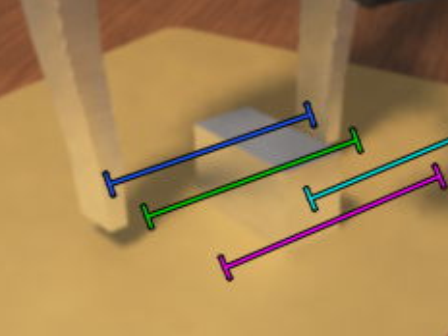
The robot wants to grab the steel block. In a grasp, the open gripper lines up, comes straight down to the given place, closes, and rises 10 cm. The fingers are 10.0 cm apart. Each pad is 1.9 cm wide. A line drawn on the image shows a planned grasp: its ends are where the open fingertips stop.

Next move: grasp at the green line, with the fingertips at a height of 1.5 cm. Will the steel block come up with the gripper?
Yes.
